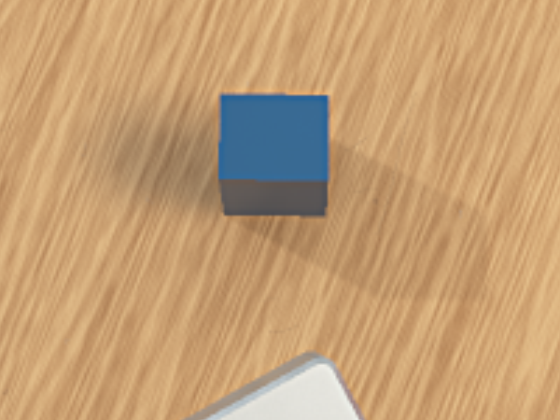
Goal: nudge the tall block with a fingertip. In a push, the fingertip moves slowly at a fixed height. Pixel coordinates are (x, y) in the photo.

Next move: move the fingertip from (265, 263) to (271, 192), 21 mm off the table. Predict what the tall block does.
It slides along with almost no turn.
